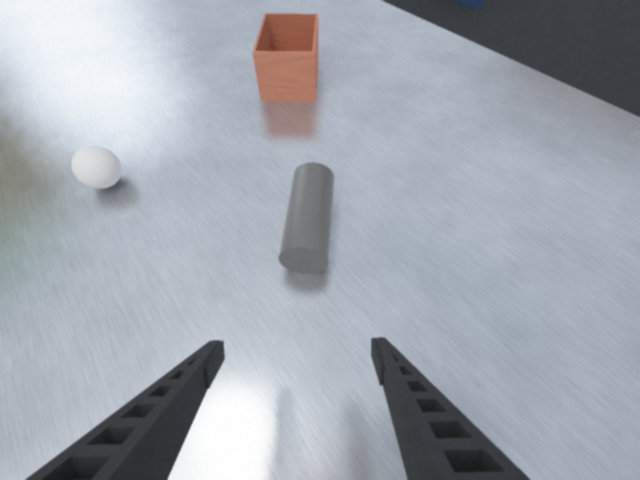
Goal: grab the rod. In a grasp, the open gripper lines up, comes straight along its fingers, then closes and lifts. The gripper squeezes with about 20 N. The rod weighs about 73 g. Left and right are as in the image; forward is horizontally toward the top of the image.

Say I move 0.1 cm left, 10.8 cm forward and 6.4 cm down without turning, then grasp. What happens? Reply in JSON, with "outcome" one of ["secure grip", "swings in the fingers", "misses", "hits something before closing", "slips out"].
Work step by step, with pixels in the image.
Open fingertips: (267, 232) and (347, 231)
Their height above the table: 1.2 cm
Way in: clear.
The fingers overlap it by 3.8 cm from their tips.
Width at the pads: 3.6 cm
Once gripped, the pads press on it about 5° from head-on.
Weight: about 73 g
Center of mass: (309, 215)
The pads can hold that.
Answer: {"outcome": "secure grip"}

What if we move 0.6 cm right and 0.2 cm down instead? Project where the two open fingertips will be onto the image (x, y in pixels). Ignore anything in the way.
(240, 350) and (385, 347)

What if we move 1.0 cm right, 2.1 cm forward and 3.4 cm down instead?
(264, 328) and (377, 326)
